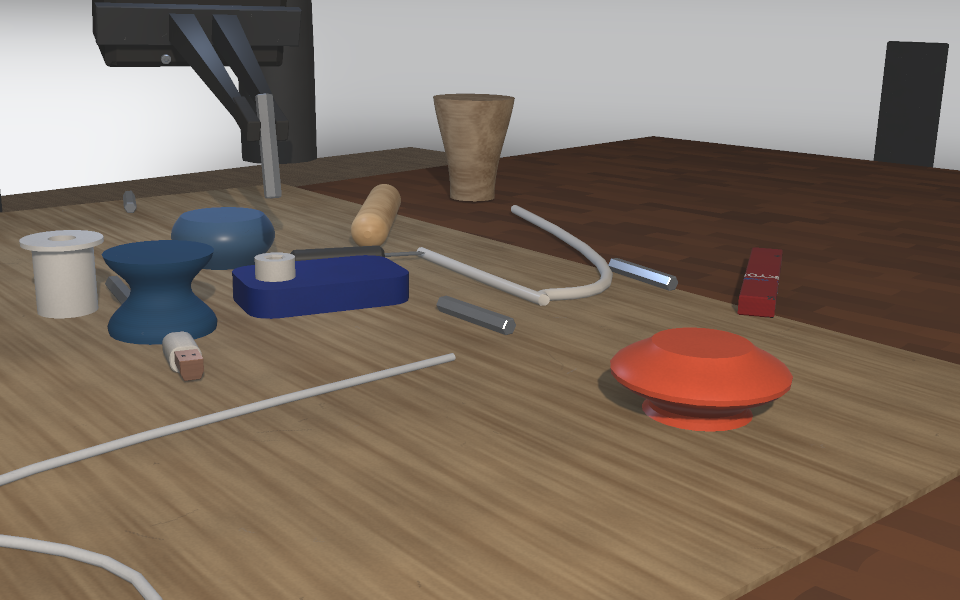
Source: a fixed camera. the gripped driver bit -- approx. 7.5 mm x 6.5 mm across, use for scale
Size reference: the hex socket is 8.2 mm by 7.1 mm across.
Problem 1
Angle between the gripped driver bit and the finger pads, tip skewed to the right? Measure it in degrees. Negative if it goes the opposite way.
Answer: 0
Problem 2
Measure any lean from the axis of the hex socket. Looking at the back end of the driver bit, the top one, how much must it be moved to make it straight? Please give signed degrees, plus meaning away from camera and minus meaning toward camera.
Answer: -13°
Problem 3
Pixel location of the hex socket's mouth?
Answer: (274, 257)
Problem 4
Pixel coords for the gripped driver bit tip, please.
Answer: (273, 197)
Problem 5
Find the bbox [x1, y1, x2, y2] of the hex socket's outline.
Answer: [265, 255, 283, 259]
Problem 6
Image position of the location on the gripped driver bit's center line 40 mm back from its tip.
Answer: (264, 103)
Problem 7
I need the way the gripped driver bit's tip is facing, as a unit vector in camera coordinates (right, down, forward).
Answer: [0.08, 1.00, 0.05]
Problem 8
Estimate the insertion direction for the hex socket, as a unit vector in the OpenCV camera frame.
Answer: [-0.02, 0.96, 0.26]
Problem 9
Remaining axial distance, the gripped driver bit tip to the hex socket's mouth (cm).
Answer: 2.6 cm
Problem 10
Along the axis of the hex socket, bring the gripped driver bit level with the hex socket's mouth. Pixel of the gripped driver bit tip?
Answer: (275, 256)
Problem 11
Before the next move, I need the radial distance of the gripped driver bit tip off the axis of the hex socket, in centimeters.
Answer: 0.0 cm
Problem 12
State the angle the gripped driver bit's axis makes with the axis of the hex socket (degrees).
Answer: 14°
